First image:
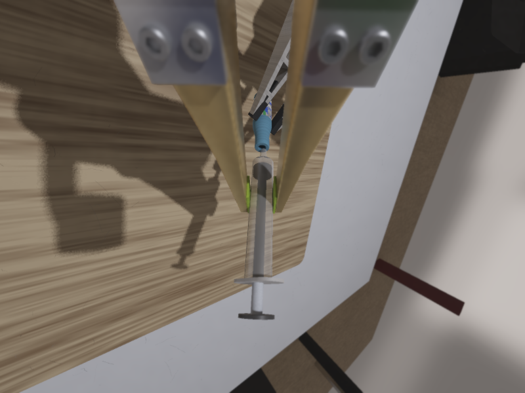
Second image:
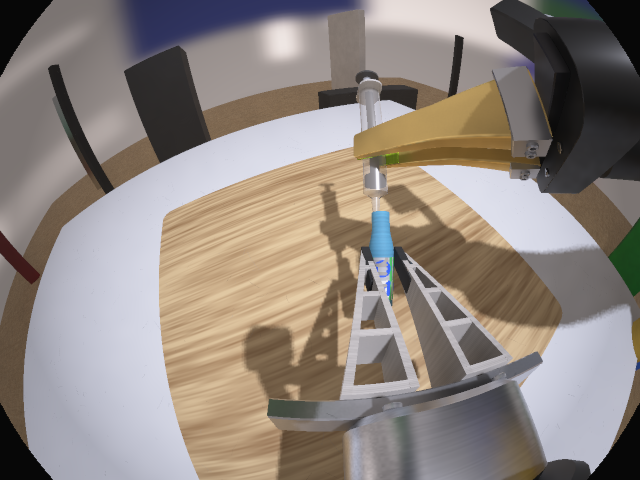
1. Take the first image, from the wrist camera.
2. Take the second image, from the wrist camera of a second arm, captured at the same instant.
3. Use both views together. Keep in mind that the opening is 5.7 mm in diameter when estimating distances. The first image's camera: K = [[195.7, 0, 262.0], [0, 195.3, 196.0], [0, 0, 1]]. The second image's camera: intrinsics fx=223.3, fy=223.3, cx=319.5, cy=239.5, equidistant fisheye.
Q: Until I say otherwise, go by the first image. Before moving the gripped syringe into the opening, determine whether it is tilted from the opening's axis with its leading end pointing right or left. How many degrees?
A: Right, 2°
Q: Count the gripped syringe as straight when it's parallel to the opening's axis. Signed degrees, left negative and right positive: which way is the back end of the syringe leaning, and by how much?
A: -2°
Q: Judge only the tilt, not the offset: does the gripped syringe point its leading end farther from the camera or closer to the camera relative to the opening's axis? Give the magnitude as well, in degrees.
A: 0°
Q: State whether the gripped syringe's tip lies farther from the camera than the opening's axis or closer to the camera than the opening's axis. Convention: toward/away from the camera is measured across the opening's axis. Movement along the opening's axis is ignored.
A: Farther
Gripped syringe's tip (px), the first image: (263, 150)
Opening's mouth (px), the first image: (262, 147)
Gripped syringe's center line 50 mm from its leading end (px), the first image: (260, 215)
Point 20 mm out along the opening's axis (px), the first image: (261, 171)
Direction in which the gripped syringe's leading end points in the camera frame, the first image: [0.04, -0.88, 0.48]
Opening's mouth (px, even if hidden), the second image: (380, 212)
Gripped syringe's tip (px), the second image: (375, 212)
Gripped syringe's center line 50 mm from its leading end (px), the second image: (372, 134)
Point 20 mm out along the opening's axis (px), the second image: (378, 178)
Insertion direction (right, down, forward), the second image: [0.00, 1.00, -0.04]
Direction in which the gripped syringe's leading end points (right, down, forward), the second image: [-0.02, 1.00, -0.06]
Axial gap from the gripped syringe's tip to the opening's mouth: 0 mm
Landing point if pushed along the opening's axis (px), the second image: (375, 212)
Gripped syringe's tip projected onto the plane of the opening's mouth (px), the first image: (263, 150)
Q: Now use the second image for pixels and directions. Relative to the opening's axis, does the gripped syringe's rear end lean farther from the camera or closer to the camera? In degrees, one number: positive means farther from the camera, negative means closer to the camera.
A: 1
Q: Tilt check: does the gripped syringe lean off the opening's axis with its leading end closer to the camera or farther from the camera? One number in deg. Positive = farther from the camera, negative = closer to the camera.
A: -1
